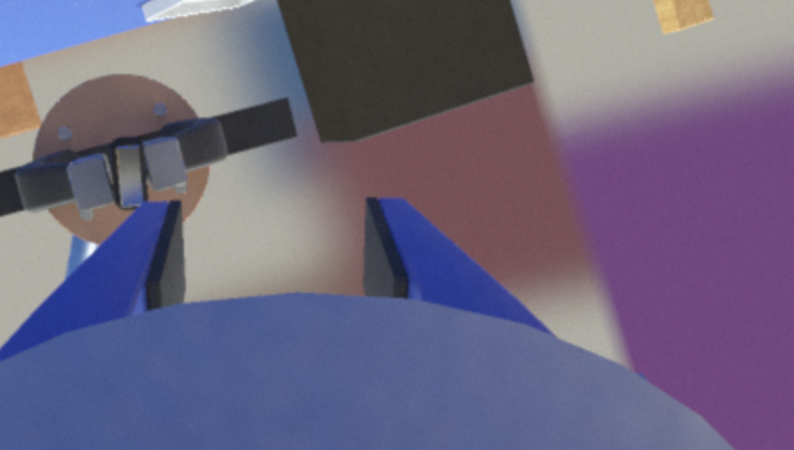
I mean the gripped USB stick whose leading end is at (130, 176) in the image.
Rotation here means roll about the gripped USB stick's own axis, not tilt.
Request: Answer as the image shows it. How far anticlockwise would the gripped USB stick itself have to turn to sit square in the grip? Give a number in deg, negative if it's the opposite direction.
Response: 10

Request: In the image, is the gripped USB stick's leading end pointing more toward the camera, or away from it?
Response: Toward

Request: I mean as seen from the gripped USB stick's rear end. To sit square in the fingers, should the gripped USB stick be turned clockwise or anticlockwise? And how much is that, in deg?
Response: 10° clockwise
